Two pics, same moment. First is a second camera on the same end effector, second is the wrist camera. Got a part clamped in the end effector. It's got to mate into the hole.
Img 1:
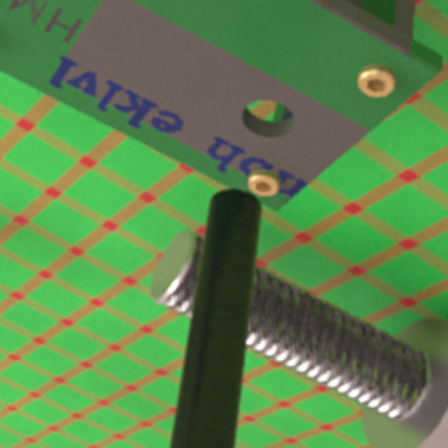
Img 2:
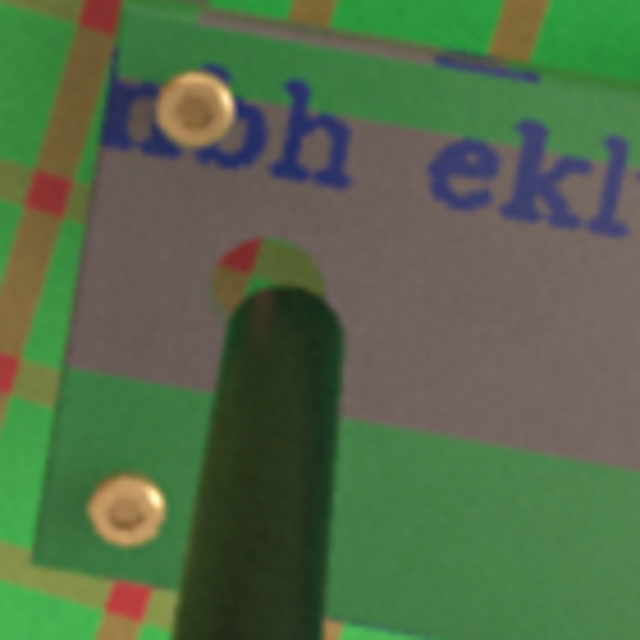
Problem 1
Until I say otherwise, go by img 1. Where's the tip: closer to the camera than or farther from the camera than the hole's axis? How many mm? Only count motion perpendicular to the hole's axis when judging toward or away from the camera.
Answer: farther, 2.2 mm
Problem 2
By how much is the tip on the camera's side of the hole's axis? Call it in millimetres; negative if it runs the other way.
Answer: -2.2
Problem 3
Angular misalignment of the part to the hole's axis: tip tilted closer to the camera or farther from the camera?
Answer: farther
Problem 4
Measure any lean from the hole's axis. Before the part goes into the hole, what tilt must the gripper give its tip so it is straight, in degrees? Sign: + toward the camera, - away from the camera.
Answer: +3°
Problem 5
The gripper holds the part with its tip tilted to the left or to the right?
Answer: The tip is tilted to the left.
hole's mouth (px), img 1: [268, 119]
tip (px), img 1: [236, 204]
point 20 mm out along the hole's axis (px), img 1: [245, 239]
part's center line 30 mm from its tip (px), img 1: [206, 417]
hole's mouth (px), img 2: [267, 294]
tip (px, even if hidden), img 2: [285, 337]
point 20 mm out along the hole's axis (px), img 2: [256, 430]
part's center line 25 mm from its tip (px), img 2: [255, 575]
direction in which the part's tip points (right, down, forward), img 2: [0.10, -0.23, 0.97]
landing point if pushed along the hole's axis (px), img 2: [289, 253]
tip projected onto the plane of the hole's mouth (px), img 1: [251, 127]
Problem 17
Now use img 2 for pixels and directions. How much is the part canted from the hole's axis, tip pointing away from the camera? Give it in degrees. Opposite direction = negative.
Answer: -4
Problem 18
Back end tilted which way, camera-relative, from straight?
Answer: Away from the camera.
